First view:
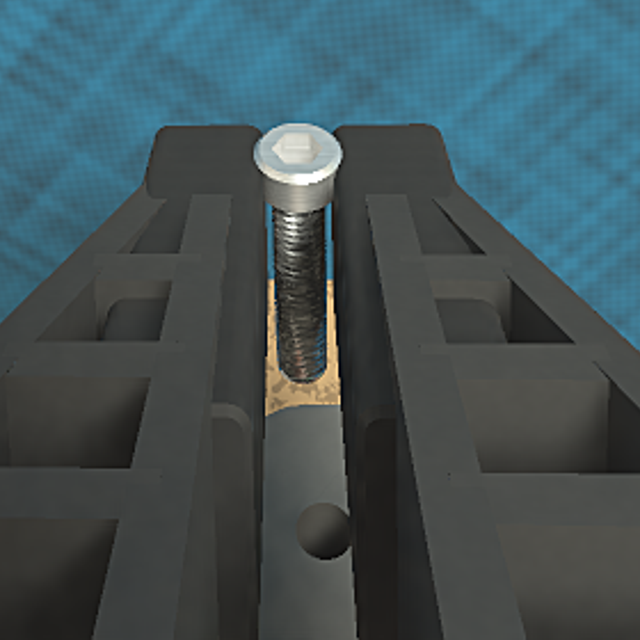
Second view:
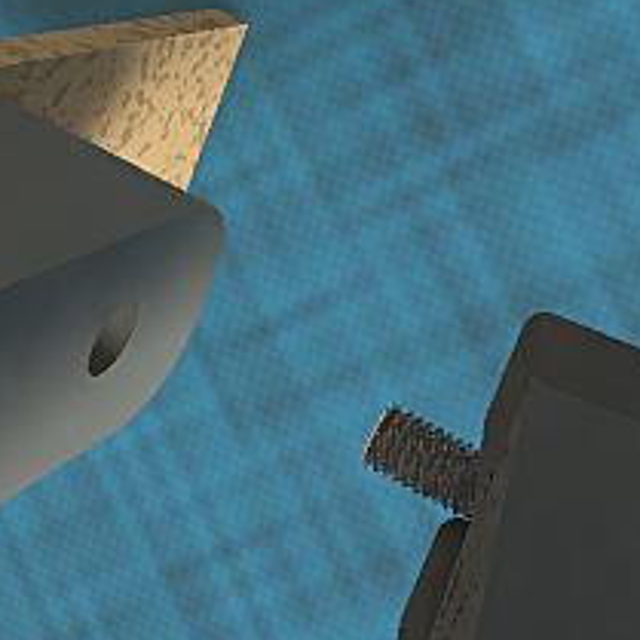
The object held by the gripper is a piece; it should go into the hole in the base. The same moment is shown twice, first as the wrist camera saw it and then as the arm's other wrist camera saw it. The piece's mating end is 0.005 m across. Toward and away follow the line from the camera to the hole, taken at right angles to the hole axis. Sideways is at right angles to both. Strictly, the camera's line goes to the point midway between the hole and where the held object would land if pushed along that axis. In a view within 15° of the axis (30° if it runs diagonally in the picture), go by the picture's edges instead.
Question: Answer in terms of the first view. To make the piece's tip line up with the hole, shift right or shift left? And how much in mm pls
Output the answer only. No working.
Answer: Right, 2.0 mm
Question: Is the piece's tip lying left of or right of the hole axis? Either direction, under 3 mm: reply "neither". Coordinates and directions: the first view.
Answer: neither
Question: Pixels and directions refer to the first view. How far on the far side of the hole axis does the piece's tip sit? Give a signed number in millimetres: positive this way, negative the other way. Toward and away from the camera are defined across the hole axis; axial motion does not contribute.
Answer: 3.1
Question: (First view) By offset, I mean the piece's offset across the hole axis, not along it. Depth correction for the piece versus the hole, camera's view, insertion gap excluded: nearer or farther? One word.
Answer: nearer
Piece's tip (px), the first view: [302, 363]
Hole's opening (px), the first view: [324, 530]
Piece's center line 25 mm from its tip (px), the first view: [297, 162]
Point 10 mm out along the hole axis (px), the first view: [324, 464]
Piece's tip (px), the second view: [377, 432]
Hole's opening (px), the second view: [113, 338]
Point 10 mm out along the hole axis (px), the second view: [228, 403]
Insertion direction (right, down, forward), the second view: [-0.88, -0.40, 0.26]
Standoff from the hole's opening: 20.2 mm
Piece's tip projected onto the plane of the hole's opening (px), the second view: [144, 304]
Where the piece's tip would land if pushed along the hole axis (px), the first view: [305, 501]
